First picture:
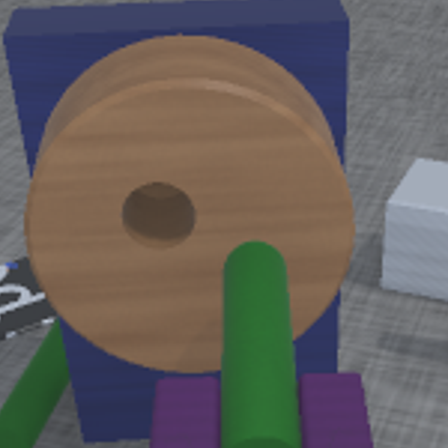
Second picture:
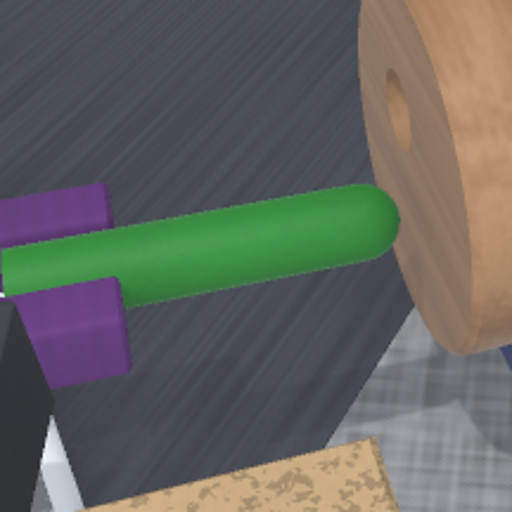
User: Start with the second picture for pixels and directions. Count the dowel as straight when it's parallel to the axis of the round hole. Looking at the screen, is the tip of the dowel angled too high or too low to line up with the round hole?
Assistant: Too low

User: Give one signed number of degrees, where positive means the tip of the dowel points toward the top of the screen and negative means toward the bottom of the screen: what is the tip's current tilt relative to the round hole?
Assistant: -2

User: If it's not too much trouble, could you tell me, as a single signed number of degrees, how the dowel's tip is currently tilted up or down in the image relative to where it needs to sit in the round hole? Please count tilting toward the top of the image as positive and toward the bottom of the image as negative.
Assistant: -2°

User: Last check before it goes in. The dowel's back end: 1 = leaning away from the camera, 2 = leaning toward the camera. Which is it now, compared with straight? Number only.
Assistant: 1

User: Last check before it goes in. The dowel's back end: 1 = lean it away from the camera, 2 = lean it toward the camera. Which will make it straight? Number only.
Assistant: 2

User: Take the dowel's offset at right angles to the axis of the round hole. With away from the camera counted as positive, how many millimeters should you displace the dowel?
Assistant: 6.5 mm

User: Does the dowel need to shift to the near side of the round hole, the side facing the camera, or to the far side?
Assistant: far

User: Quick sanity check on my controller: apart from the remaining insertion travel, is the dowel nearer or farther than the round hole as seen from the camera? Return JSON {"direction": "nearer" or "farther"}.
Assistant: {"direction": "nearer"}

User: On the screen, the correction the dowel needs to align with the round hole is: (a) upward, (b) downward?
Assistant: (a) upward
